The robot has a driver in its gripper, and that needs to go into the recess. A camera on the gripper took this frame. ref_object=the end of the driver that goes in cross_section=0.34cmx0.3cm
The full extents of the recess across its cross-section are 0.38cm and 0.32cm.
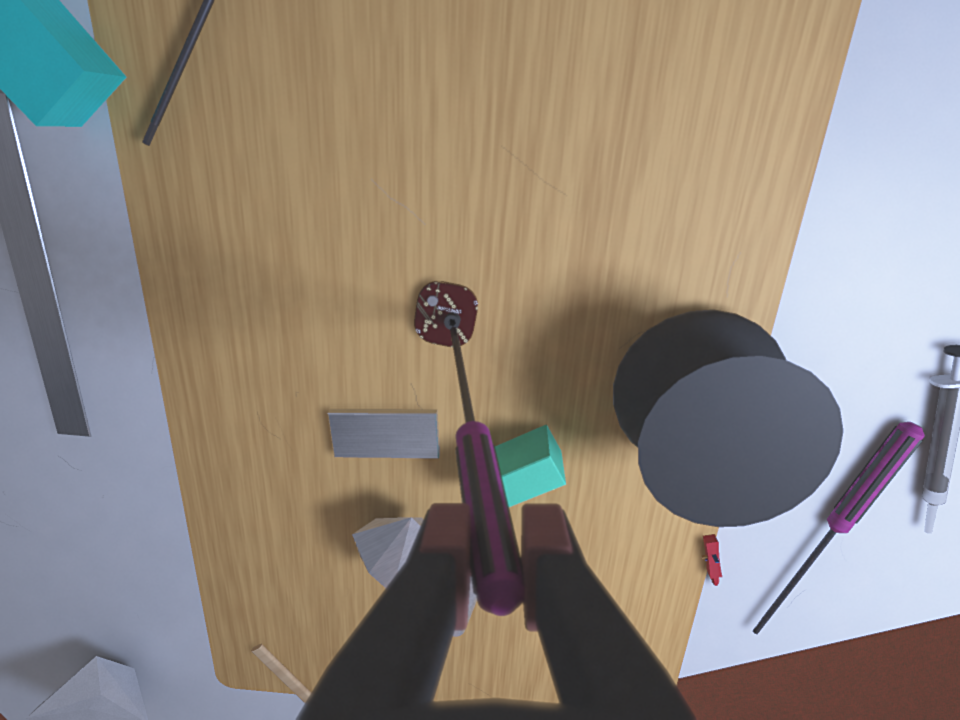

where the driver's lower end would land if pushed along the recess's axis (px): (454, 325)
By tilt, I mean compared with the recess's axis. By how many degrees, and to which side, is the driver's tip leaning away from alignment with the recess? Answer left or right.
11 degrees, left
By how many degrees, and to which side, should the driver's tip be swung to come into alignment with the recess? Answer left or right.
11 degrees, right
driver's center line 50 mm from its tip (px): (463, 383)
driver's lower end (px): (453, 329)
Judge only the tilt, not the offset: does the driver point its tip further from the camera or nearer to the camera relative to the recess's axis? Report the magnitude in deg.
nearer, 2 degrees
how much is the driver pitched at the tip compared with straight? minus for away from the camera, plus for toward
+2°
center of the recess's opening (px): (451, 322)
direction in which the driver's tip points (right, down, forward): [-0.12, -0.46, 0.88]
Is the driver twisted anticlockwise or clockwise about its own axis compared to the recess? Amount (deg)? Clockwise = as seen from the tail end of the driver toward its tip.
Can't tell exactly from this view: somewhere between 3 degrees clockwise and 31 degrees anticlockwise. I'd look again from closer, or from another side.
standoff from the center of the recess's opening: 6 mm
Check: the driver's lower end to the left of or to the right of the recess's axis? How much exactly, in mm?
right, 2 mm
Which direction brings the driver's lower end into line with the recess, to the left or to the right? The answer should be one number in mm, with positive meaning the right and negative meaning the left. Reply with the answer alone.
-2
